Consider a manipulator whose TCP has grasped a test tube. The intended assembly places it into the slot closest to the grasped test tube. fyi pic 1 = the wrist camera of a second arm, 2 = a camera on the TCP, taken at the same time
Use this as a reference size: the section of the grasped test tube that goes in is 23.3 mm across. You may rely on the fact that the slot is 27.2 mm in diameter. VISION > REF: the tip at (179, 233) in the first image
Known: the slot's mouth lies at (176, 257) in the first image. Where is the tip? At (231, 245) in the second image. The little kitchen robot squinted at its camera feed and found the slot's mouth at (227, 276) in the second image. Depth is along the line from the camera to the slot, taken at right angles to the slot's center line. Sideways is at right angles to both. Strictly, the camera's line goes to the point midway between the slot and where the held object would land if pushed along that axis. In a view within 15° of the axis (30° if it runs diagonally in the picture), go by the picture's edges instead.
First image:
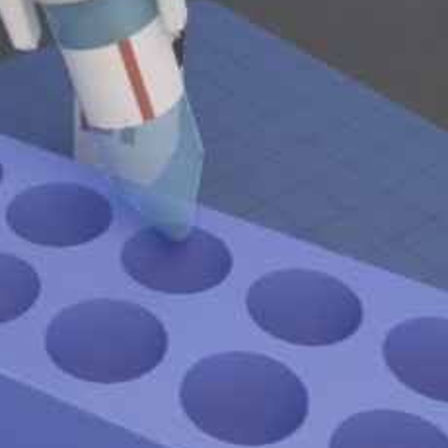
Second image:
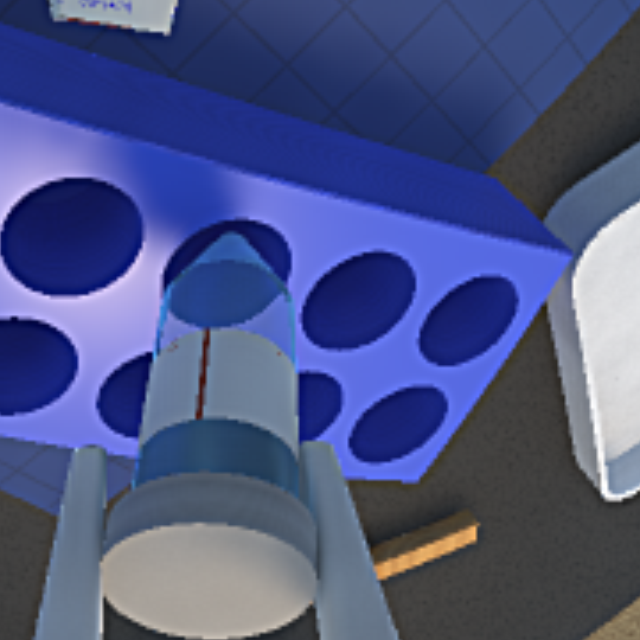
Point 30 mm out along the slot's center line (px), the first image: (184, 153)
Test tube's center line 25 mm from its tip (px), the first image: (150, 150)
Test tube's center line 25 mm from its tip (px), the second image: (226, 327)
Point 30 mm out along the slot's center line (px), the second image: (277, 374)
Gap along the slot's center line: 1 mm
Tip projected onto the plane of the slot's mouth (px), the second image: (229, 241)
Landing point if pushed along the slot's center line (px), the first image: (179, 236)
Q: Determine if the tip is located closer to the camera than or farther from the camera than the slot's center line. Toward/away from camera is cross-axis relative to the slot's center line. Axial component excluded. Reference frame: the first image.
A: Farther
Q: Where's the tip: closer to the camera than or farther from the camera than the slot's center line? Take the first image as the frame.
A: Farther
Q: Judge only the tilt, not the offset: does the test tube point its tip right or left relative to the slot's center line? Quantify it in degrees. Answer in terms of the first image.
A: 19° right
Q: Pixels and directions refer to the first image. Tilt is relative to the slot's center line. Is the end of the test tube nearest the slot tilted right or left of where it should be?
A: right
